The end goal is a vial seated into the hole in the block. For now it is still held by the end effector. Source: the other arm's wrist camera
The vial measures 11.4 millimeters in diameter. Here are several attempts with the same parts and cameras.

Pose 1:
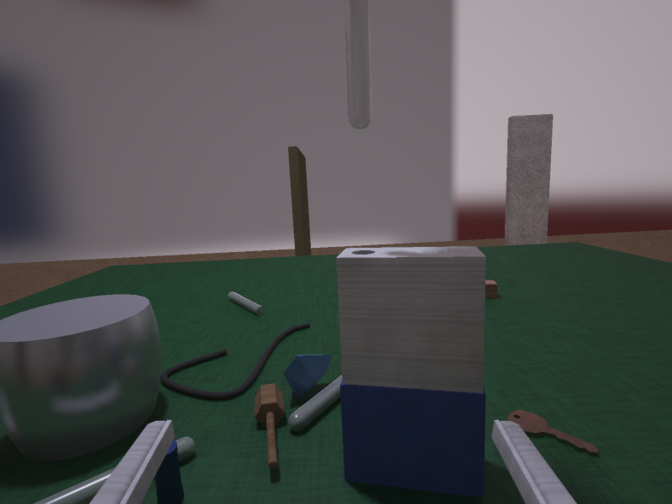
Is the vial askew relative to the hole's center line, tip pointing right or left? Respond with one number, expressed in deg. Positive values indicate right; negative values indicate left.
0
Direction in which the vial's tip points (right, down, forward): [0.04, 0.98, 0.17]

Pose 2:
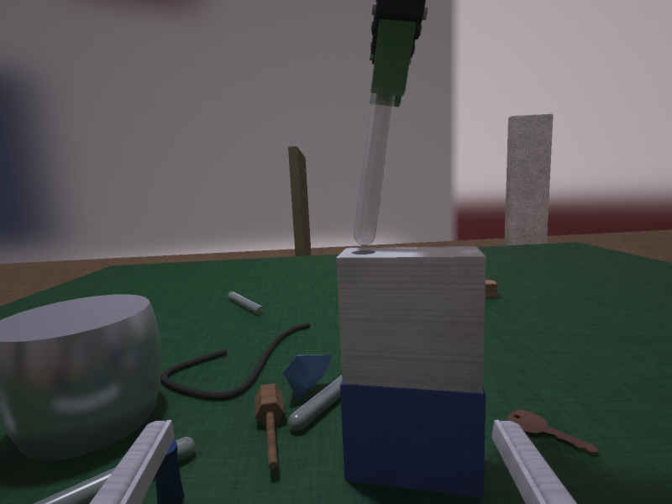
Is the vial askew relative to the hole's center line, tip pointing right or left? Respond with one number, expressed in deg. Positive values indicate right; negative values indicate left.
-10
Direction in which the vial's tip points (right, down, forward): [-0.12, 0.98, 0.14]

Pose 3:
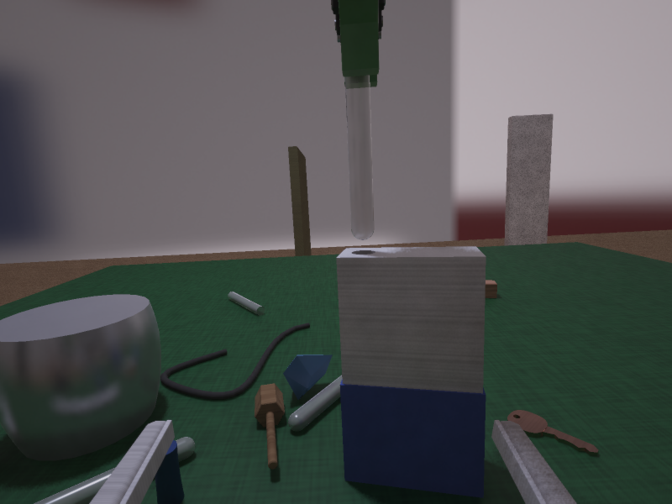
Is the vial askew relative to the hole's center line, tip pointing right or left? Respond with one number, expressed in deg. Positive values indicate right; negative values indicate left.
0
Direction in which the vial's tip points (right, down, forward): [0.05, 0.98, 0.17]
